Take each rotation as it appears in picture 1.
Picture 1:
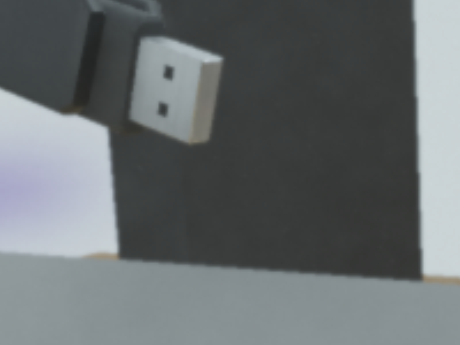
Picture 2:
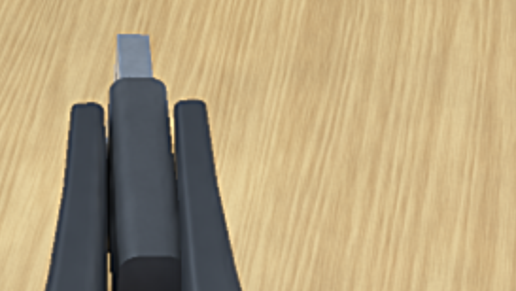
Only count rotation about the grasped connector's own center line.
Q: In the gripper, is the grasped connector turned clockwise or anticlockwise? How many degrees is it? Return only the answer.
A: 5 degrees anticlockwise
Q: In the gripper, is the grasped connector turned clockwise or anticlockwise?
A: anticlockwise
